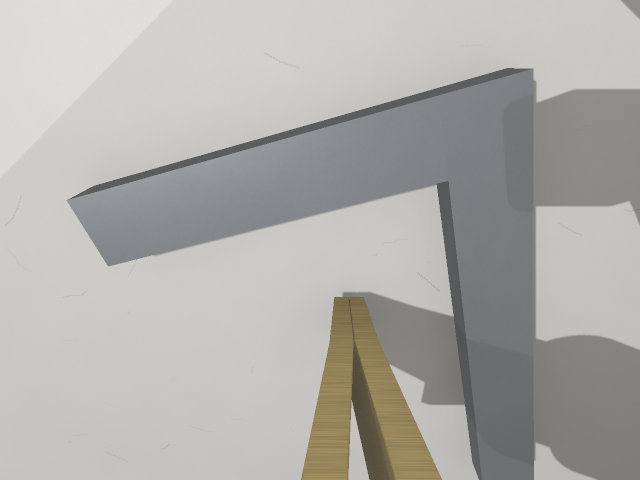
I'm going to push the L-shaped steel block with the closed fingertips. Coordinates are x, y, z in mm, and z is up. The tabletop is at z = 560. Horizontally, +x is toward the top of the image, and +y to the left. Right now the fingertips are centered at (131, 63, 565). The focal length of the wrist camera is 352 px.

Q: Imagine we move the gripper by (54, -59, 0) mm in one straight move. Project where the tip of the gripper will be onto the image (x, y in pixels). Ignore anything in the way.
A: (567, 170)

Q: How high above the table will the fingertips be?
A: 5 mm

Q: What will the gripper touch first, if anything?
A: The L-shaped steel block
